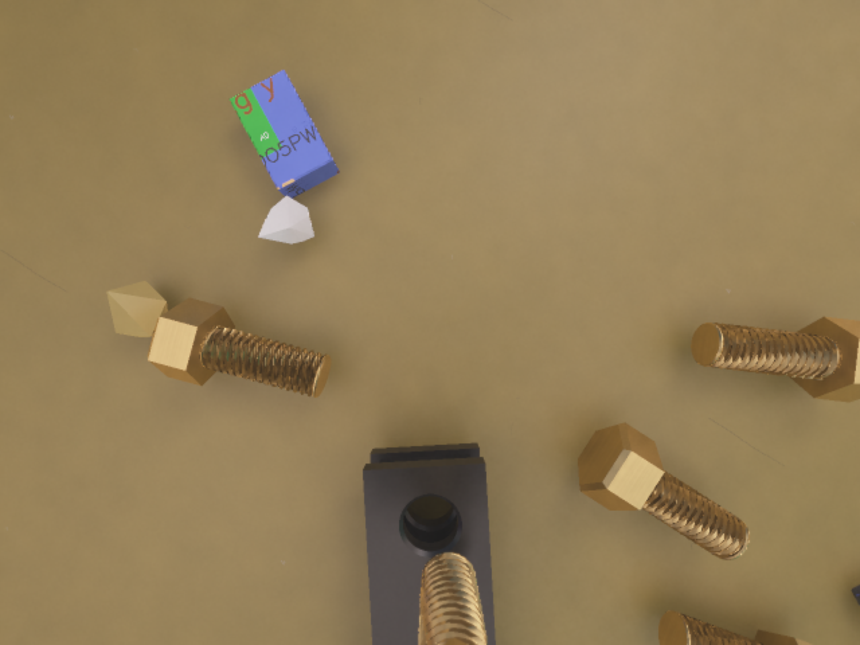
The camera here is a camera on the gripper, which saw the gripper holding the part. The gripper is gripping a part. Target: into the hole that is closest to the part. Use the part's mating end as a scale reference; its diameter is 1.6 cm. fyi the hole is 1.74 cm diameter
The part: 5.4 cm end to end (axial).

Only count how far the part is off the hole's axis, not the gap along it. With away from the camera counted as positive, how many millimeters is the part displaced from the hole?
10.6 mm
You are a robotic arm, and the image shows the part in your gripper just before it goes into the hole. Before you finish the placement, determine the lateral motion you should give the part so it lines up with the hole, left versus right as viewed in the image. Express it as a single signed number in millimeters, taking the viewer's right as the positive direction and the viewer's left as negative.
-4.7 mm
